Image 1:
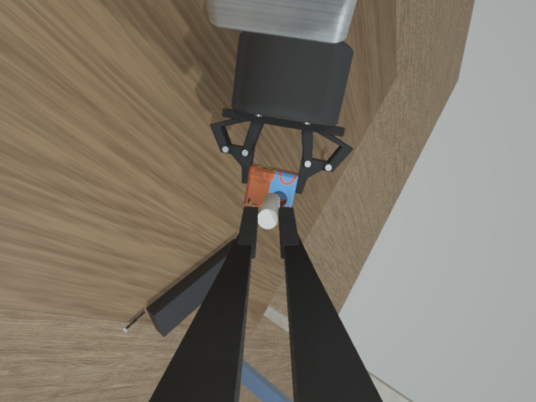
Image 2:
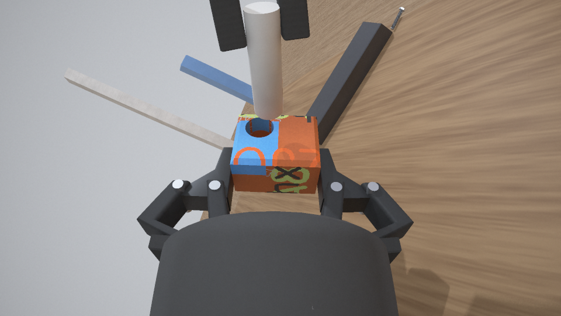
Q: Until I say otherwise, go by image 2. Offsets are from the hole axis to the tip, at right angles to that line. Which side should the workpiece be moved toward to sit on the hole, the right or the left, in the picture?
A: left
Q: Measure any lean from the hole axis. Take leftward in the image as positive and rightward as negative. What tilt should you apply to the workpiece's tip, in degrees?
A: 3°
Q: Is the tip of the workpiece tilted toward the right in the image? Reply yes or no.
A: yes
